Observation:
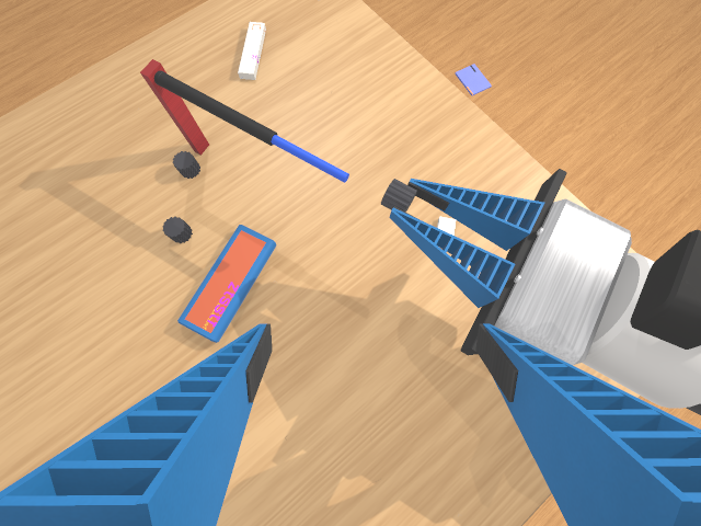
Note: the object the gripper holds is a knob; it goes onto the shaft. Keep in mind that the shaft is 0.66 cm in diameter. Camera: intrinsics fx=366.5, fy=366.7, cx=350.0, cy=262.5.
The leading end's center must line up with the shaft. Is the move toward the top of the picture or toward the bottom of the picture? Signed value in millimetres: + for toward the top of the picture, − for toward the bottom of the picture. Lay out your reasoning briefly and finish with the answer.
Leading end at [387, 191], shaft at [346, 178]
Gap along the axis ≈ 28.6 mm
Pushed straight on, it lands at [350, 171]
Its miss has a component of 7.6 px toward the top of the picture
Scale that way ≈ 1.53 px/mm
Offset = 7.6 / 1.53 = 5.0 mm
Final answer: -5.0
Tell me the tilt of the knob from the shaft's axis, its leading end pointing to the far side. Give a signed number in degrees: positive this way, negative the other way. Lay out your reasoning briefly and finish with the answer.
If it were straight, the knob would be seen about 82° from end-on
It's seen about 82° from end-on
Its rear end leans 82 - 82 = 0°
Final answer: 0
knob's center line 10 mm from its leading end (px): [401, 198]
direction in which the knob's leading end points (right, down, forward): [-0.86, -0.49, 0.13]
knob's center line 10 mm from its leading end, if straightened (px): [401, 198]
